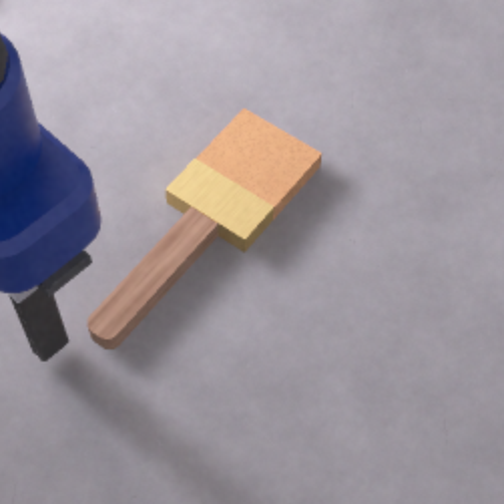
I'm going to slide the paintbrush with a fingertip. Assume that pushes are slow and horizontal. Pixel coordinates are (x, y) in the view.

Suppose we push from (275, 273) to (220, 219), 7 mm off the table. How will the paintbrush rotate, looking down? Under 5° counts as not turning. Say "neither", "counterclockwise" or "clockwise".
neither
